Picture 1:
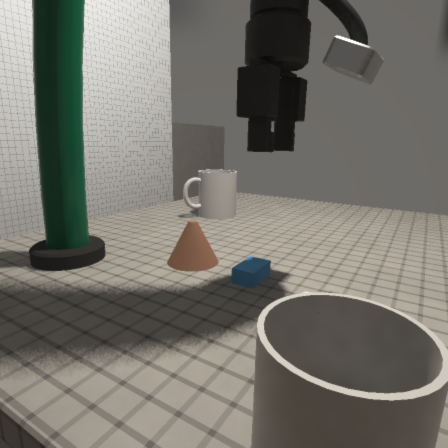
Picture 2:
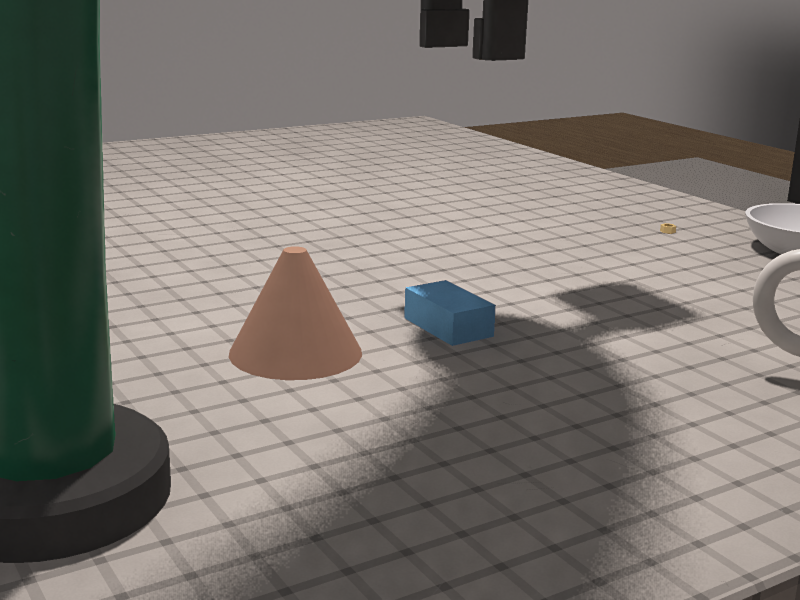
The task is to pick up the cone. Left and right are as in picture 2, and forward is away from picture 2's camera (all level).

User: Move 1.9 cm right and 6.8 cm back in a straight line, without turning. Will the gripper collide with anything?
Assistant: No.
